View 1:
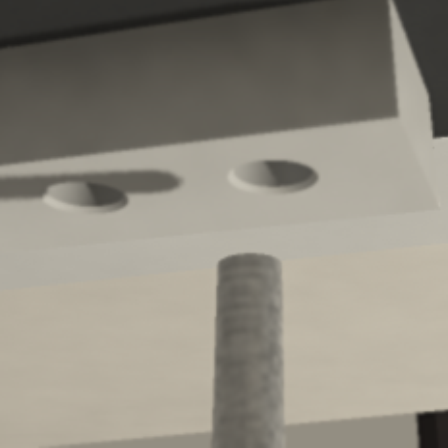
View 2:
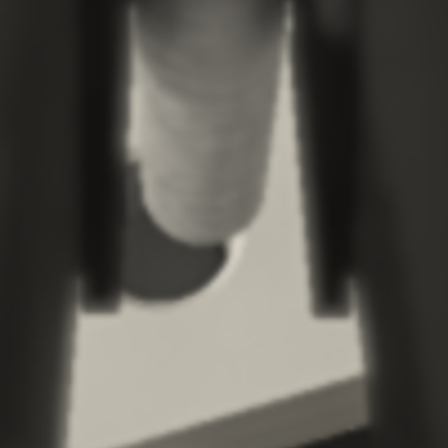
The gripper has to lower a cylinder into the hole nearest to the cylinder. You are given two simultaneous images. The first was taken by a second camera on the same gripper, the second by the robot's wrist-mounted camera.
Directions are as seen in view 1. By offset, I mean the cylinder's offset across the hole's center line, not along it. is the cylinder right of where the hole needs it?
no
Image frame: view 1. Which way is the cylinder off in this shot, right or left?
It's off to the left.
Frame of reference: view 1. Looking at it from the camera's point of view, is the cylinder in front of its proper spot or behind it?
front
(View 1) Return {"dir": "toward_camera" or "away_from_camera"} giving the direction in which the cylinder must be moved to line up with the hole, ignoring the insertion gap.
{"dir": "away_from_camera"}
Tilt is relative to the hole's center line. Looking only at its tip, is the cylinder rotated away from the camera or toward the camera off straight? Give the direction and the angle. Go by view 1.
Away from the camera, 3°
